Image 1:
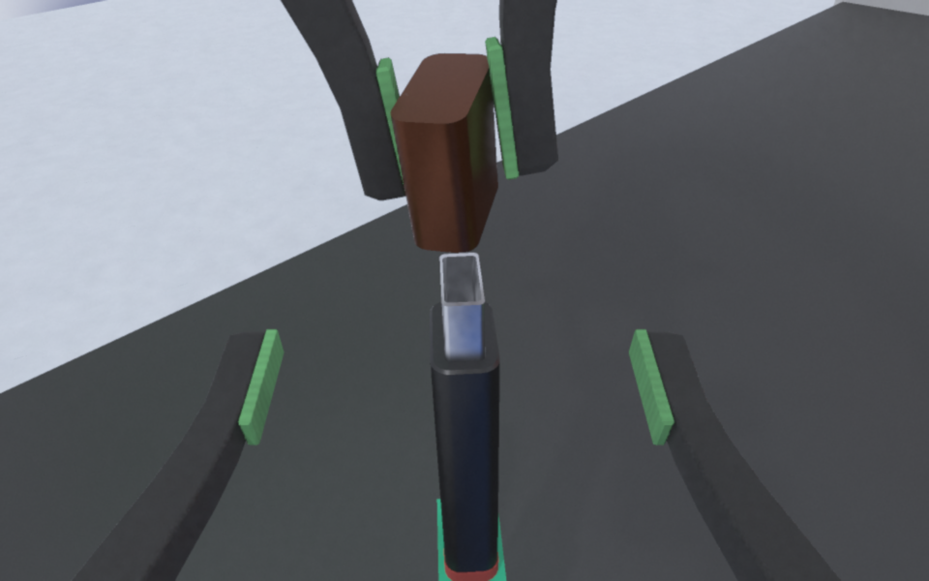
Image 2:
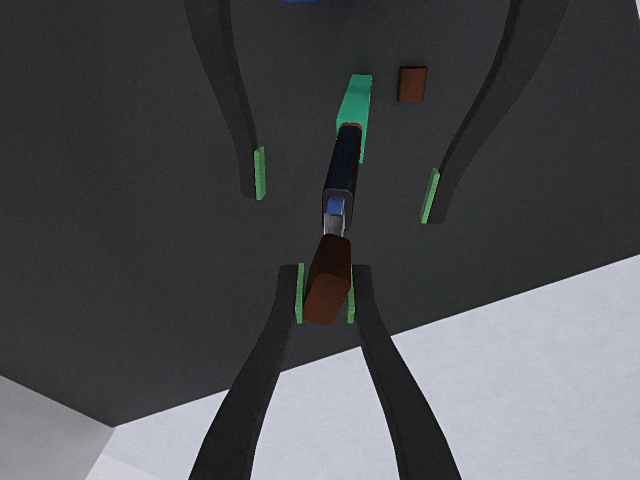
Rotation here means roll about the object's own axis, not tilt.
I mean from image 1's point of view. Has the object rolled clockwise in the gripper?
Yes

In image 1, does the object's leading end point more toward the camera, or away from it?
Away
